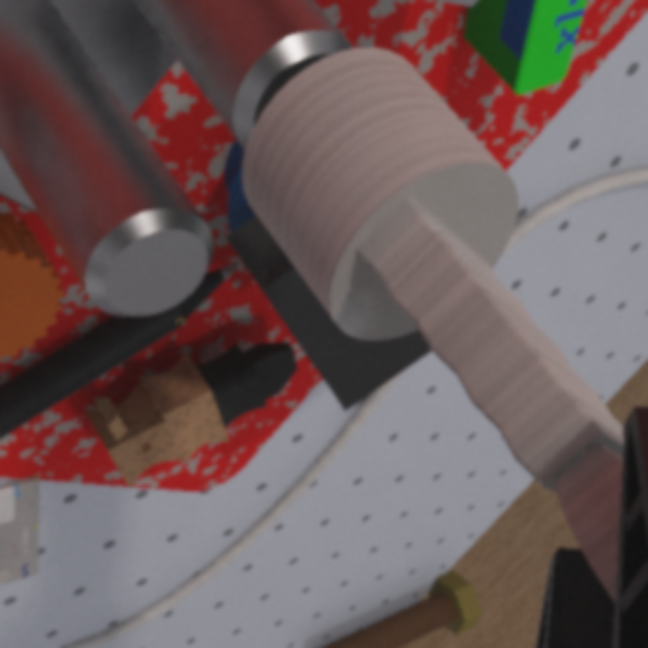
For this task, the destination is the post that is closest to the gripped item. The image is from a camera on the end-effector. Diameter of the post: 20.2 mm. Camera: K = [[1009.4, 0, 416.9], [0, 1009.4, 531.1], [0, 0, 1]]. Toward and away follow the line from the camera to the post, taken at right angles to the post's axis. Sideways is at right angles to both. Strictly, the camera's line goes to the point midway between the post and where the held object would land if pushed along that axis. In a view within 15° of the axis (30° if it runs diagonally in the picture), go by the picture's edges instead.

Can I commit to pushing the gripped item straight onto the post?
Yes. It's lined up and straight, so guide it straight on.

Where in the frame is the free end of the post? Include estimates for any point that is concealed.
(306, 109)

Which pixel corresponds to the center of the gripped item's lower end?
(335, 144)

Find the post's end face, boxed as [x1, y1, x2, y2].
[253, 54, 357, 159]

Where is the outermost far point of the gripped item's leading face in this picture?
(376, 195)

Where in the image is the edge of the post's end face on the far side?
(331, 140)

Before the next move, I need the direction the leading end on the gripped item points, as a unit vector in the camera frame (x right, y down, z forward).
[-0.53, -0.76, 0.36]

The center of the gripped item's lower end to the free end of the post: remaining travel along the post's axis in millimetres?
7.7 mm

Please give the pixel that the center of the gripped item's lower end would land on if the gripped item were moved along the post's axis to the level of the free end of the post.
(306, 108)

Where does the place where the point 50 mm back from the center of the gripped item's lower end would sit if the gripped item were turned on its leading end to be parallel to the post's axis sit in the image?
(550, 414)

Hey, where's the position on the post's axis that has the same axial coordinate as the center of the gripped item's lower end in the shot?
(334, 144)
